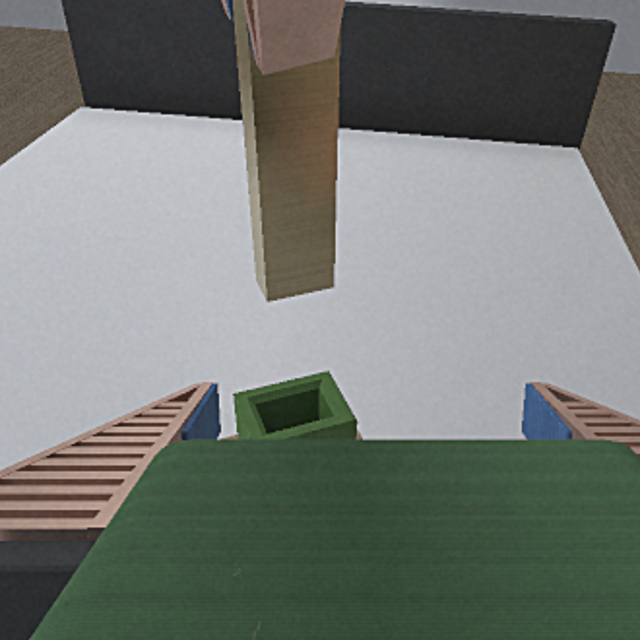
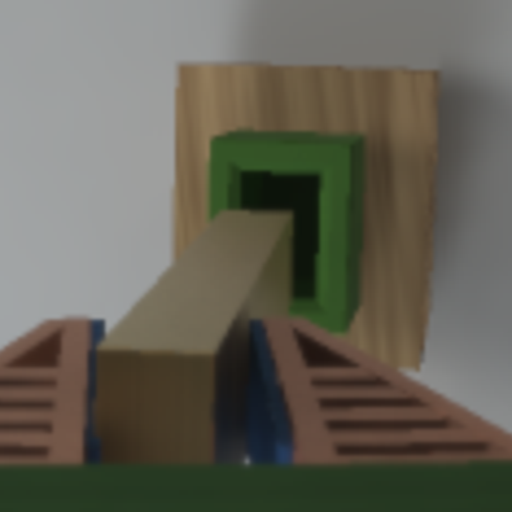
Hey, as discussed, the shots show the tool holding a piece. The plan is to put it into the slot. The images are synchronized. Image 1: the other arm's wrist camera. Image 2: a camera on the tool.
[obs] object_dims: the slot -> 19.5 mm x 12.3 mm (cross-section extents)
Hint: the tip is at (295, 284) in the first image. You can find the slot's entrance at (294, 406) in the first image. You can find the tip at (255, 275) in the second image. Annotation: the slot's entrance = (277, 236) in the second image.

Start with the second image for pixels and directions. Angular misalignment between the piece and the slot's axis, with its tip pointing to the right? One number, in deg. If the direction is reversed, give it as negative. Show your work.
Tip at (255, 275)
50 mm back along its center line: (205, 362)
If it were straight, that would be at (183, 346)
The difference has a component of 22.5 px to the right
At about 10.38 px/mm, that's 22.5 / 10.38 = 2.2 mm
Its back end leans asin(2.2 / 50) = 3° that way, so its tip points to the left
Answer: -3
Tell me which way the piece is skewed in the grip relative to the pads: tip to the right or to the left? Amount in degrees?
10 degrees right
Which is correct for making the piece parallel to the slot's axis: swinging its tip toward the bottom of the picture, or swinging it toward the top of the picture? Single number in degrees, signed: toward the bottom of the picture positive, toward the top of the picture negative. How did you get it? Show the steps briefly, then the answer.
Tip at (255, 275)
50 mm back along its center line: (205, 362)
If it were straight, that would be at (183, 346)
The difference has a component of 15.5 px toward the bottom of the picture
At about 10.34 px/mm, that's 15.5 / 10.34 = 1.5 mm
Its back end leans asin(1.5 / 50) = 2° that way, so its tip points toward the top of the picture
Answer: 2
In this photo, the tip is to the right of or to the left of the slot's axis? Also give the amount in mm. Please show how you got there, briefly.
Tip at (255, 275), slot at (277, 236)
Gap along the axis ≈ 42.4 mm
Pushed straight in, it lands at (293, 237)
Its miss has a component of 15.6 px to the right
Scale that way ≈ 6.49 px/mm
Offset = 15.6 / 6.49 = 2.4 mm
Answer: 2.4 mm right
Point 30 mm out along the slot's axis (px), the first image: (292, 320)
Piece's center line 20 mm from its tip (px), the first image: (292, 207)
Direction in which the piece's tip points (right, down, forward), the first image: [-0.04, 0.74, 0.68]
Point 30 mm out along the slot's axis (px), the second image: (250, 261)
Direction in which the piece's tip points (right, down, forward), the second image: [0.18, -0.14, 0.97]
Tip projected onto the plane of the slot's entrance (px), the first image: (296, 411)
